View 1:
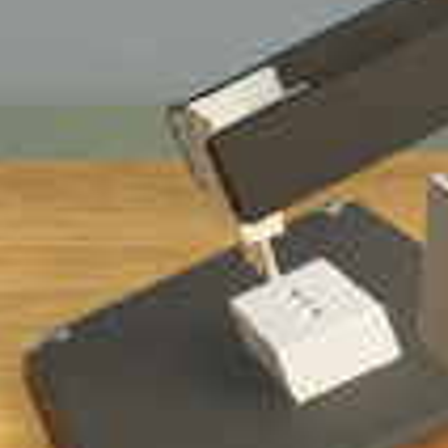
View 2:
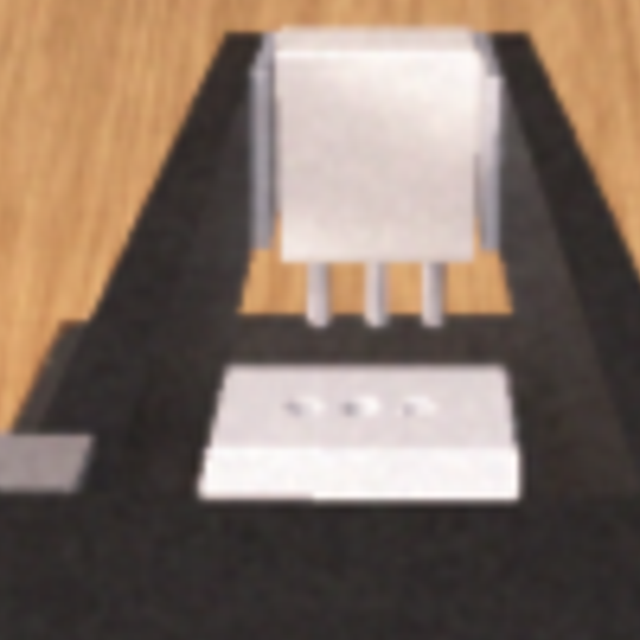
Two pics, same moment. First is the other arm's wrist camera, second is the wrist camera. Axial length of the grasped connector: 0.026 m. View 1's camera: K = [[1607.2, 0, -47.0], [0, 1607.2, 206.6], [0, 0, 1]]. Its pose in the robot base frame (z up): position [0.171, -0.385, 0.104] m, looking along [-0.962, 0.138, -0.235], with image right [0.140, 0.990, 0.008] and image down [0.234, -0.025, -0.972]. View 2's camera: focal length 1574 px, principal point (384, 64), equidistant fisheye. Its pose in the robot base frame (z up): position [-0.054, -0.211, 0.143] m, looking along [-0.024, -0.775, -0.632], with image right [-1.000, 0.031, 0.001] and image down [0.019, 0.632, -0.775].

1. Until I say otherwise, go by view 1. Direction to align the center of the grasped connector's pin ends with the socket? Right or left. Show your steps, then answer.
Tip at (262, 269), socket at (300, 303)
Gap along the axis ≈ 7.1 mm
Pushed straight in, it lands at (279, 309)
Its miss has a component of 22.5 px left
Scale that way ≈ 6.61 px/mm
Offset = 22.5 / 6.61 = 3.4 mm
So: right
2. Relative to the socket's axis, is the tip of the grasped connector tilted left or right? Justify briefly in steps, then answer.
Tip at (262, 269)
20 mm back along its center line: (228, 148)
If it were straight, that would be at (214, 153)
The difference has a component of 15.2 px right
At about 6.78 px/mm, that's 15.2 / 6.78 = 2.2 mm
Its rear end leans asin(2.2 / 20) = 6° that way, so its tip points left
So: left
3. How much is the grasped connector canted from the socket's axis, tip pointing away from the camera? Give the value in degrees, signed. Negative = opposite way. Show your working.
If it were straight, the grasped connector would be seen about 69° from end-on
It's seen about 70° from end-on
Its rear end leans 70 - 69 = 1° farther from the camera, so its tip points closer to the camera
So: -1
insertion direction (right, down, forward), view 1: [0.41, 0.88, 0.26]
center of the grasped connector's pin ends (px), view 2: (377, 320)
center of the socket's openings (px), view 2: (360, 407)
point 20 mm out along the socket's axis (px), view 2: (360, 195)
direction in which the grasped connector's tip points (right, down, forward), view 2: [0.00, 0.93, 0.36]
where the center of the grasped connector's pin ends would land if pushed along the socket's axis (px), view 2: (376, 391)
